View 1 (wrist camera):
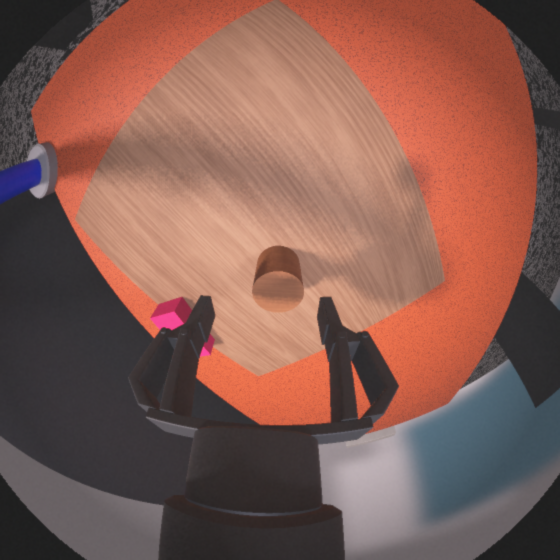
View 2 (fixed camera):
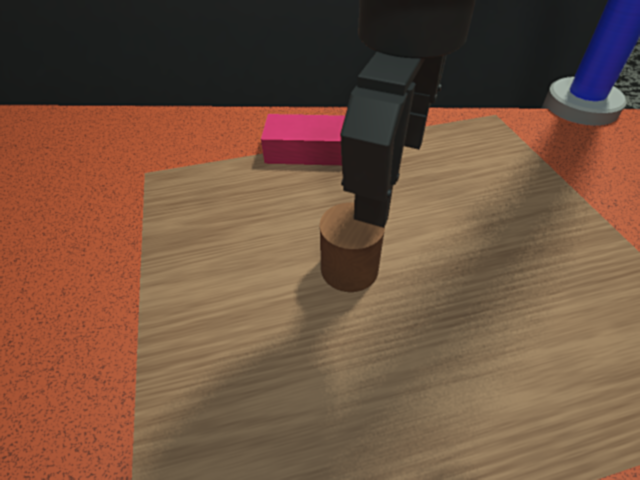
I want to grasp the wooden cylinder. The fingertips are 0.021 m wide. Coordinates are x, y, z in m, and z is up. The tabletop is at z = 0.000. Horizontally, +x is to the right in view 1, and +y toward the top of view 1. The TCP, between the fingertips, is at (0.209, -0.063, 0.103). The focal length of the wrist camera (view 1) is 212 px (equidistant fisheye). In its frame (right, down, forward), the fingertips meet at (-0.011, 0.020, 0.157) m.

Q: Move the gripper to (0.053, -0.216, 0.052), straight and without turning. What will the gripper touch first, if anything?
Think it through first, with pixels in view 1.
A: Path of the gripper's tip: (265, 307) to (171, 356)
Height above the table: 0.103 m to 0.052 m
Nothing is in the way.
Answer: Nothing
